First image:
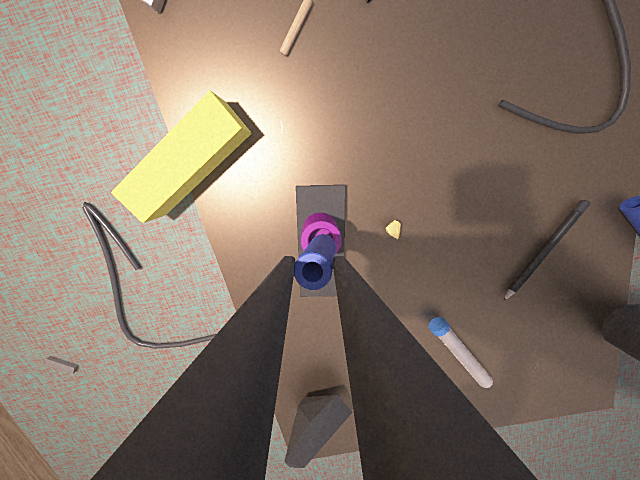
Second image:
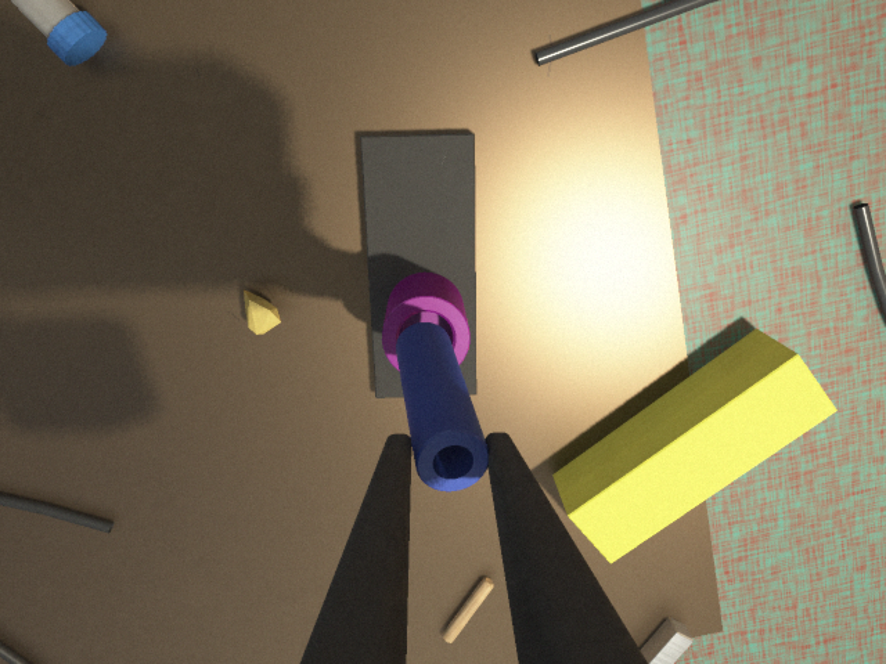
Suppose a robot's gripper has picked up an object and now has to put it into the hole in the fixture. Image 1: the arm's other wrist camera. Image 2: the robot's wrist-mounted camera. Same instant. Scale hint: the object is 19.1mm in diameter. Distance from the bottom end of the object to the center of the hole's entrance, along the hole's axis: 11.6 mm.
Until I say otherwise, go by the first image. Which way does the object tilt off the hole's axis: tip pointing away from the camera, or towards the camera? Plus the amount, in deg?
Away, 8 degrees
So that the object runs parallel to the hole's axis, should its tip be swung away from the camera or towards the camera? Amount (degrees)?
Towards, 8 degrees
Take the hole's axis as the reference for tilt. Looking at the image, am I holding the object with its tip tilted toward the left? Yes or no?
No
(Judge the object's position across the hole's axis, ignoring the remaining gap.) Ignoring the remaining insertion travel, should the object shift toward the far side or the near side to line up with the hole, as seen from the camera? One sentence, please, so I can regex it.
It should shift toward the near side.
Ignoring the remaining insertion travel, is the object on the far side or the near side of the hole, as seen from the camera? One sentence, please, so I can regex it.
It is on the far side.
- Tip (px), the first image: (322, 246)
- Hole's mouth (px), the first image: (321, 241)
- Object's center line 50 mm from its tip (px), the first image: (315, 263)
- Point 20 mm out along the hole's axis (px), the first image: (321, 249)
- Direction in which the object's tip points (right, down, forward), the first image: [0.11, -0.17, 0.98]
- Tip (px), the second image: (423, 347)
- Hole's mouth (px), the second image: (426, 339)
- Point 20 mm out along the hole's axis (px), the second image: (426, 358)
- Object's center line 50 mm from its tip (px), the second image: (444, 427)
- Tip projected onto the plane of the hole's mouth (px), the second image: (423, 336)
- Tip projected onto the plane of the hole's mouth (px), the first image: (322, 242)
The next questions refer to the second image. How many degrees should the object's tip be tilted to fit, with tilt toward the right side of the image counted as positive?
6°
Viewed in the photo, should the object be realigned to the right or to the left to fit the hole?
Right
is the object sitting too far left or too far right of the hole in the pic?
too far left
